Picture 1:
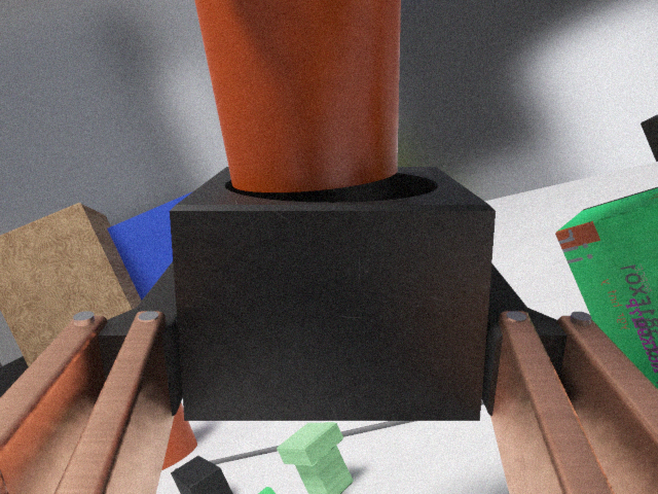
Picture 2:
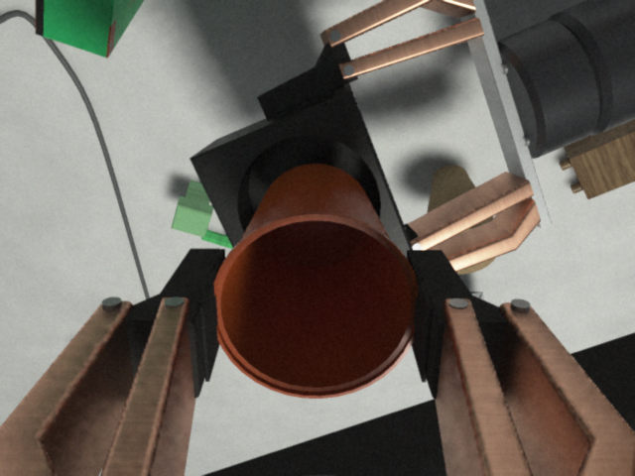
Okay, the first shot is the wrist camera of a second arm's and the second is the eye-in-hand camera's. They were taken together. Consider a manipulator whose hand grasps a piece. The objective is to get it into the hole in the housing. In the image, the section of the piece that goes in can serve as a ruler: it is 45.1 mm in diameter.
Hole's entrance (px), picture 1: [331, 183]
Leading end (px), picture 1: [314, 176]
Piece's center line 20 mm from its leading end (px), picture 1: [308, 101]
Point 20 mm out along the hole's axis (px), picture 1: [331, 109]
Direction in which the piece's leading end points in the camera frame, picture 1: [0.08, 0.96, 0.27]
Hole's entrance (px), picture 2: [308, 207]
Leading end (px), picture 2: [315, 217]
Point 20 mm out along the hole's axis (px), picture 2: [306, 221]
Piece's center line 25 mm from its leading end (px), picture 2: [315, 241]
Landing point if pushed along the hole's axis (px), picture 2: [315, 216]
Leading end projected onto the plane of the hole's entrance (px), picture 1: [314, 183]
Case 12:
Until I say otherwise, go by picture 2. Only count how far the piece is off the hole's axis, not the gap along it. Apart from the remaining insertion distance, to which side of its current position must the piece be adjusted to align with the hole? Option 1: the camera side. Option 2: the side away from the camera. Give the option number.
1
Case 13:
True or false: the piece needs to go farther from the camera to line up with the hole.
False
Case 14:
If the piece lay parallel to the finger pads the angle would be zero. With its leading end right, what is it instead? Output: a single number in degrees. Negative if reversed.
0.0
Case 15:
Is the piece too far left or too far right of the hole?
right
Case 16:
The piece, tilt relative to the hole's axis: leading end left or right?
Left
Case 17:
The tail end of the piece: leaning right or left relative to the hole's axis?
Right
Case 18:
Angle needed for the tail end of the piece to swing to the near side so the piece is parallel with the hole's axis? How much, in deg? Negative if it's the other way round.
3.6
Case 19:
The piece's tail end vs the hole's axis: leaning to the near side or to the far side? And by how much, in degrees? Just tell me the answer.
Far side, 3.6 degrees
